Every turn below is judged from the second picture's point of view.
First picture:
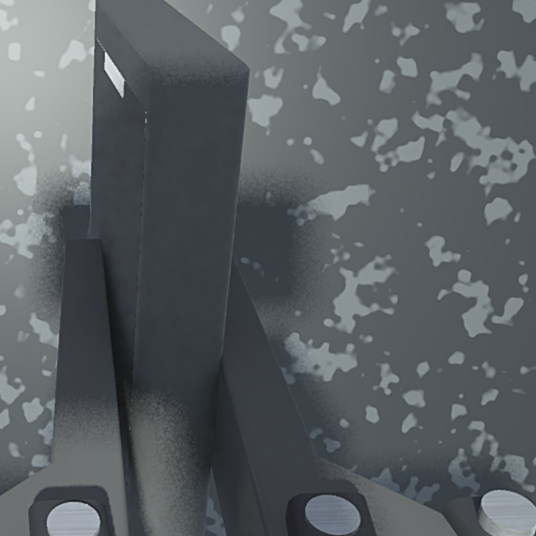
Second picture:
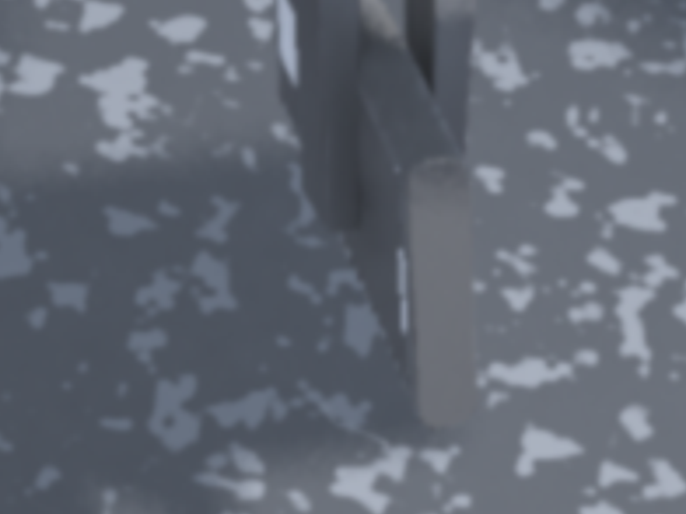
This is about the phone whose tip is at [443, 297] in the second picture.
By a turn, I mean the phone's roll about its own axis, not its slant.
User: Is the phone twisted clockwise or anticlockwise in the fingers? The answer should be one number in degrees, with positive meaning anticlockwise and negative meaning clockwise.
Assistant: 5

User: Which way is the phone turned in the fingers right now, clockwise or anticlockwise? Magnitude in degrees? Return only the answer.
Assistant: Anticlockwise, 5°
